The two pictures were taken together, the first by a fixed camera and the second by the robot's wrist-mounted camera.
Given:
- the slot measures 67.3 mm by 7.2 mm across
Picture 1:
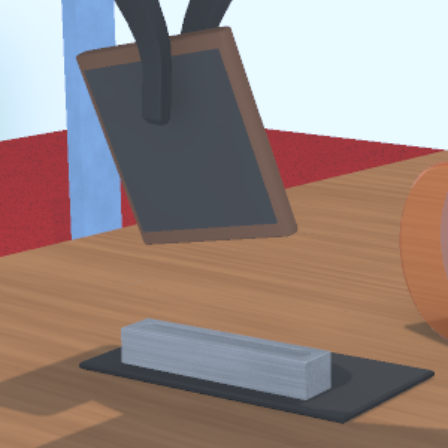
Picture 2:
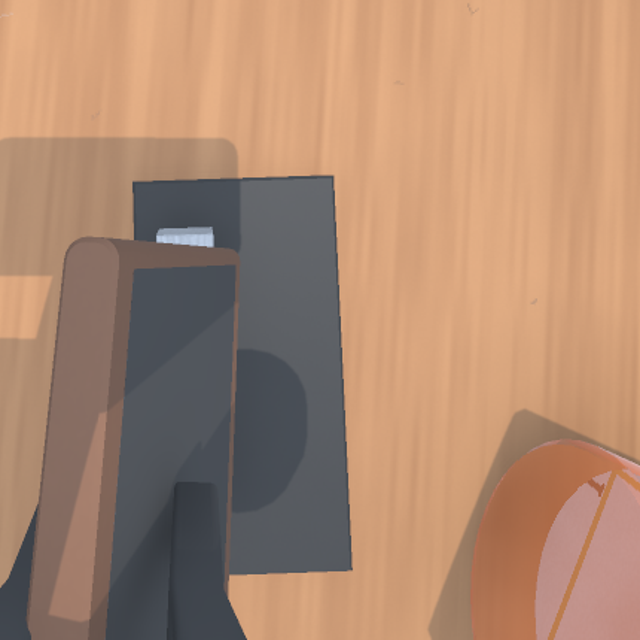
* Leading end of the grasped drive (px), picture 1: (218, 237)
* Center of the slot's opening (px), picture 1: (222, 338)
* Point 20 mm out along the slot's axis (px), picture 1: (221, 280)
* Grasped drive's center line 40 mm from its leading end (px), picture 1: (179, 126)
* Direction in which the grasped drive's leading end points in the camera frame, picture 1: [0.32, 0.89, 0.32]
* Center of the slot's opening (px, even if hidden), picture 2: (189, 383)
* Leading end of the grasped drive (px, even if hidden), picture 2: (219, 418)
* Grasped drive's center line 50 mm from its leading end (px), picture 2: (130, 521)
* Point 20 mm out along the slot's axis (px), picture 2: (187, 420)
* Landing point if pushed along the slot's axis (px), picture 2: (214, 359)
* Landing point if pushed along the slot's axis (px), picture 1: (220, 331)
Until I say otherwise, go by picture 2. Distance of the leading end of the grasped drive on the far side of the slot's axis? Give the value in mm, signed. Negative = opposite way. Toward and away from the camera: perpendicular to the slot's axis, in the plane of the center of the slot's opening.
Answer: -6
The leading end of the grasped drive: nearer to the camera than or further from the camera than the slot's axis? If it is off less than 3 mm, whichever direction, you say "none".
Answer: Nearer
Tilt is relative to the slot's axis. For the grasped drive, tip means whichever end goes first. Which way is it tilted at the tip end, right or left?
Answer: right
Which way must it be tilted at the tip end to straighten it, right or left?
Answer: left
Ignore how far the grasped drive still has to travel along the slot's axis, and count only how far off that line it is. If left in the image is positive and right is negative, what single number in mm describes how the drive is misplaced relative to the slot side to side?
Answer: -7 mm
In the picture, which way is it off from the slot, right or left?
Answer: right
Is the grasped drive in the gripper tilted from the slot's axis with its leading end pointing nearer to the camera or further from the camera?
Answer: Further
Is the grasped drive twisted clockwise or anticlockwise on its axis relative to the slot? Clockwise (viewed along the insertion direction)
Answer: Clockwise
